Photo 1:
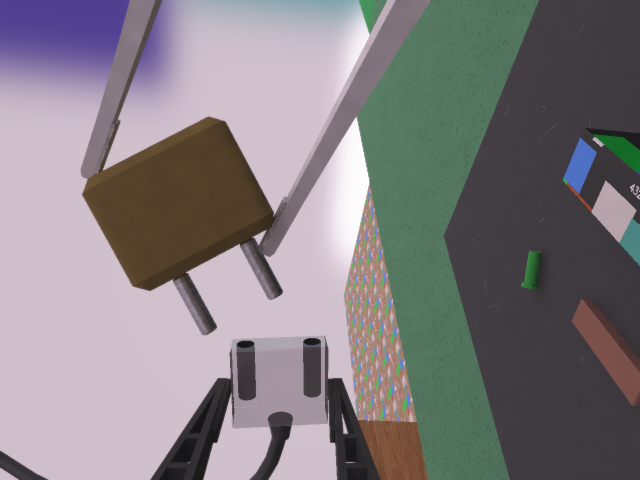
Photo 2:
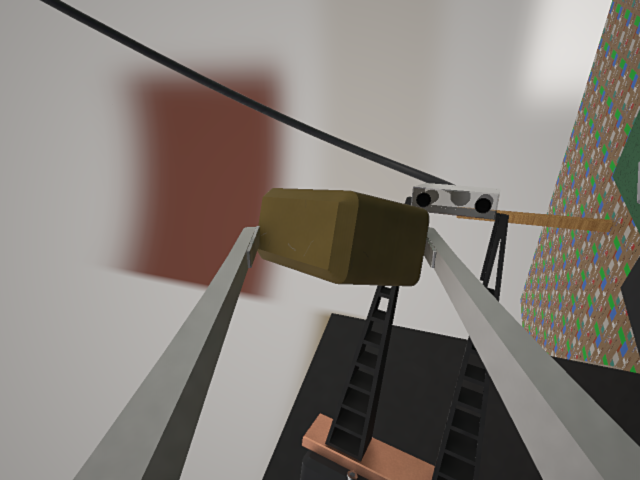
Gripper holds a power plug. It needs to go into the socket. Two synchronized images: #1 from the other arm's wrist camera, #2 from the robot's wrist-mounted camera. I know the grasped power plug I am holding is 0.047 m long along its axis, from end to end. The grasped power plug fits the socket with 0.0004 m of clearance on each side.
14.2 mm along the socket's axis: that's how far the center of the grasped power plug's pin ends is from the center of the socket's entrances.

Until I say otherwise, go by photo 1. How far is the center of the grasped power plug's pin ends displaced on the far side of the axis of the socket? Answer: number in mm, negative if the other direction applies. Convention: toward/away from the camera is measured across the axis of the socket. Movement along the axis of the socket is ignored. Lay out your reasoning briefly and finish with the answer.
Tip at (243, 314), socket at (278, 342)
Gap along the axis ≈ 14.2 mm
Pushed straight in, it lands at (245, 365)
Its miss has a component of 20.8 px closer to the camera
Scale that way ≈ 1.59 px/mm
Offset = 20.8 / 1.59 = 13.1 mm
=> -13.1
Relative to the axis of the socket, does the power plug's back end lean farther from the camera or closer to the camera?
Farther
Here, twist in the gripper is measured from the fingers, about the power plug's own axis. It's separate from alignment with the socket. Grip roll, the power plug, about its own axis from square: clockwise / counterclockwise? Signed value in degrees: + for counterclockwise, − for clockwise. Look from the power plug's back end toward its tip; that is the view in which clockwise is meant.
-14
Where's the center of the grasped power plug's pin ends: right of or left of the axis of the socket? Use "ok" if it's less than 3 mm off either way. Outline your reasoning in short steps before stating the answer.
Tip at (243, 314), socket at (278, 342)
Gap along the axis ≈ 14.2 mm
Pushed straight in, it lands at (245, 365)
Its miss has a component of 34.0 px left
Scale that way ≈ 3.67 px/mm
Offset = 34.0 / 3.67 = 9.3 mm
=> Left
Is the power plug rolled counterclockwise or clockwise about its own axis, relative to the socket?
Counterclockwise
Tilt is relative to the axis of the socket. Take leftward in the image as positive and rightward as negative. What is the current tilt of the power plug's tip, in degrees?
-27°
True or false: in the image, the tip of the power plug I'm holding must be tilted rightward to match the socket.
False
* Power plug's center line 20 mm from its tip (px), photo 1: (206, 245)
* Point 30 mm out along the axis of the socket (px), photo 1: (276, 241)
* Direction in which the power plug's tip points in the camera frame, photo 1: [0.47, 0.88, 0.06]
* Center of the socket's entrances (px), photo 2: (452, 202)
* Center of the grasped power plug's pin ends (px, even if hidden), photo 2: (411, 245)
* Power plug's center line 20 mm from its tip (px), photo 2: (368, 239)
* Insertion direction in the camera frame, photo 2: [0.44, -0.19, 0.88]
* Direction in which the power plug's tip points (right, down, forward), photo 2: [0.78, 0.10, 0.62]
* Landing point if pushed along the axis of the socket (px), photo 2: (420, 237)
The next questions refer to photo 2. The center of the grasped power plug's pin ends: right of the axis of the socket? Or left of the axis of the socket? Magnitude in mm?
9.7 mm left
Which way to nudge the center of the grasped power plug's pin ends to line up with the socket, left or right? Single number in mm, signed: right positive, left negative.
9.7
